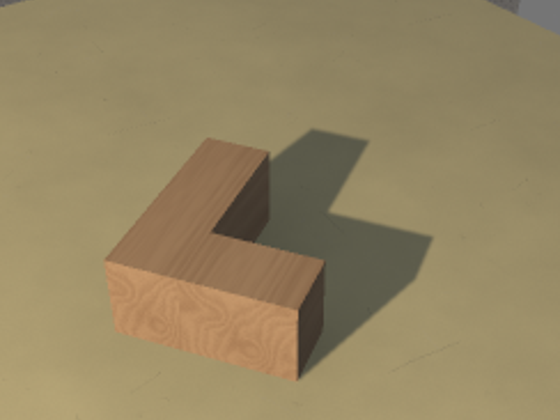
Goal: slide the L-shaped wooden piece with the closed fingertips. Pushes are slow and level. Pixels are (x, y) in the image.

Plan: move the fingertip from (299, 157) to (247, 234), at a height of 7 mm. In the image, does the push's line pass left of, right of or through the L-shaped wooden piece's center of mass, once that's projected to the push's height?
Through it

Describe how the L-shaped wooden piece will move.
It slides along with almost no turn.
